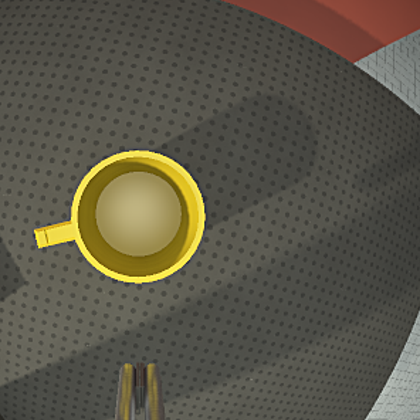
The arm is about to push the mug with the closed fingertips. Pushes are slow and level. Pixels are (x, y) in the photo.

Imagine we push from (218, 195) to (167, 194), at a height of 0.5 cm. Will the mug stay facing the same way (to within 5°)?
No.
